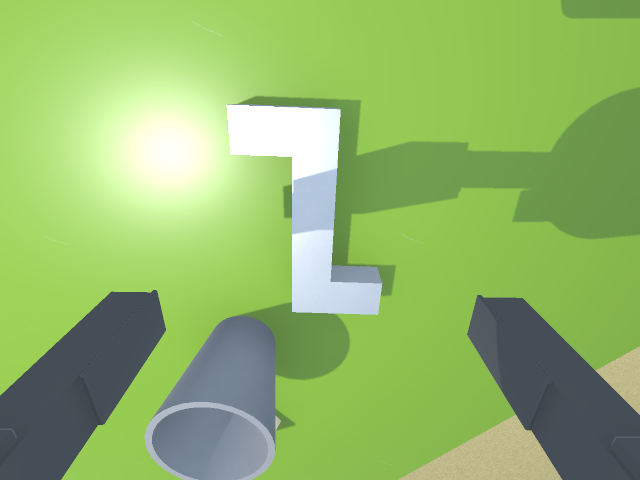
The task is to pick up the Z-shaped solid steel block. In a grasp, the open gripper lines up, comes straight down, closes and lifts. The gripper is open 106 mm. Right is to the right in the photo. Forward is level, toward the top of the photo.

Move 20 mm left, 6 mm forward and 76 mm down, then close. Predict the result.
It's held firmly, and lifts cleanly.
